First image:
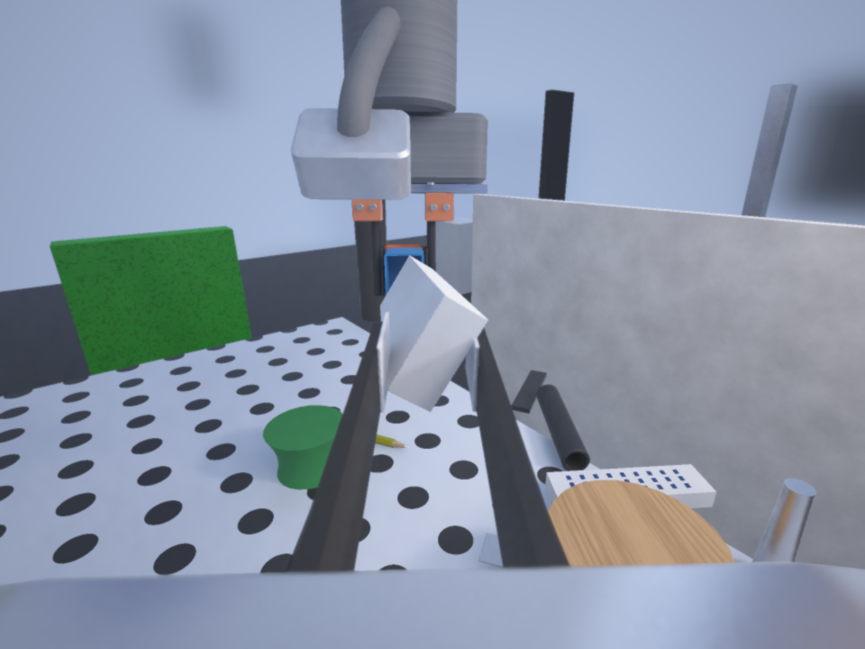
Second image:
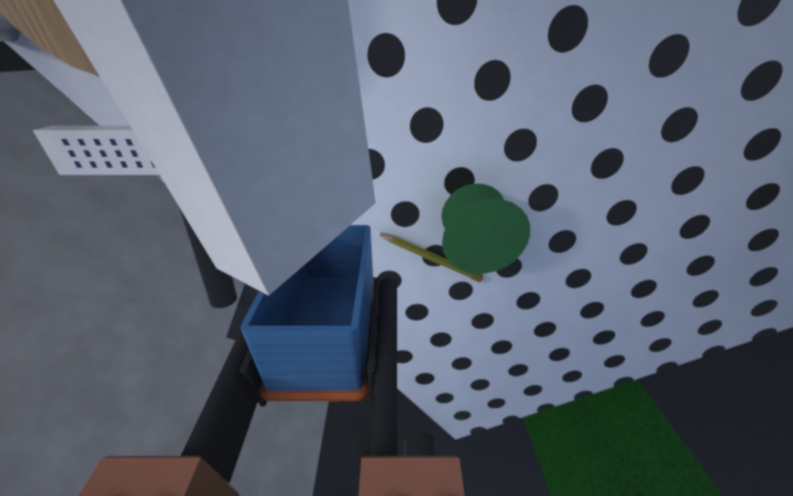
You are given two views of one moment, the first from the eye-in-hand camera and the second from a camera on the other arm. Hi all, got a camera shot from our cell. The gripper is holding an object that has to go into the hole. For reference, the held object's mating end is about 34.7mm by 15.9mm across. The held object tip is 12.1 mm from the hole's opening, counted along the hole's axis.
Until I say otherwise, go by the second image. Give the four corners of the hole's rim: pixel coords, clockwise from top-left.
[297, 227], [366, 227], [351, 325], [247, 325]

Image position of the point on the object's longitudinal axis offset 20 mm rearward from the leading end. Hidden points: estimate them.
[276, 148]

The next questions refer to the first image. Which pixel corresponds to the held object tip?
[406, 287]

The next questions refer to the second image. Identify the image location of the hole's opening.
[319, 266]

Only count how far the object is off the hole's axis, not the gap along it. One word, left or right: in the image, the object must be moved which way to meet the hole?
right

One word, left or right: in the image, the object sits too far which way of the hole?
left

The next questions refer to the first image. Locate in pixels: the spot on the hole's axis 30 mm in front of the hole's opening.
[404, 301]

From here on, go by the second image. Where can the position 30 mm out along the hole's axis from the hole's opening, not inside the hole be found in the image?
[298, 150]

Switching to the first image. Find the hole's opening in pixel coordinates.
[404, 287]

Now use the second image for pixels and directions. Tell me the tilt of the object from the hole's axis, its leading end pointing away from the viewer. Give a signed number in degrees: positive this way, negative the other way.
+4

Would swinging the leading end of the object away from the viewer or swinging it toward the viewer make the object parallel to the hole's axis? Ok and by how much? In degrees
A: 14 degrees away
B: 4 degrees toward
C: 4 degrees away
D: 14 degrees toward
B

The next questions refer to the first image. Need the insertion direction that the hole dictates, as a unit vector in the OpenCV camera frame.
[-0.08, -0.33, 0.94]

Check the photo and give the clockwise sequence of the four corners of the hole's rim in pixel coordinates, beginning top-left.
[386, 255], [421, 255], [422, 317], [388, 318]

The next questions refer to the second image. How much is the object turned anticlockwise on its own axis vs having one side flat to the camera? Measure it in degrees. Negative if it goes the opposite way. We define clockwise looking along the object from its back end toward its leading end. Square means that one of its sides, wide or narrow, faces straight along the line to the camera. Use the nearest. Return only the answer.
+36

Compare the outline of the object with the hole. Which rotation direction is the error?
Clockwise

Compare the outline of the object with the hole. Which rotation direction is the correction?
Counterclockwise

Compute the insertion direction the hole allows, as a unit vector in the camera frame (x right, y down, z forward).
[0.00, 0.83, 0.56]

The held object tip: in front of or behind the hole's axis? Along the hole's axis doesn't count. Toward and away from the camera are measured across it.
In front

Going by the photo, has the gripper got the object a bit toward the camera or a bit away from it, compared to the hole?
A bit toward the camera, 3 mm.

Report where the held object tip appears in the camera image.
[304, 232]

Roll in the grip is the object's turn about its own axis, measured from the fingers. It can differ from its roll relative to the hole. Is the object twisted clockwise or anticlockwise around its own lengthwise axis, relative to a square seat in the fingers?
Clockwise

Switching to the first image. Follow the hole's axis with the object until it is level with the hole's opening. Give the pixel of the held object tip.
[406, 282]

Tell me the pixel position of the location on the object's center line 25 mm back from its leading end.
[409, 294]

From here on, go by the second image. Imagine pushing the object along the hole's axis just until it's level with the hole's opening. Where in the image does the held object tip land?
[312, 274]

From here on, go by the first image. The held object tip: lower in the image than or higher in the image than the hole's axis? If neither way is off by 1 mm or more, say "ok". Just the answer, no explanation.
Higher

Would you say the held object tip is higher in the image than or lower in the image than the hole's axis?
Higher
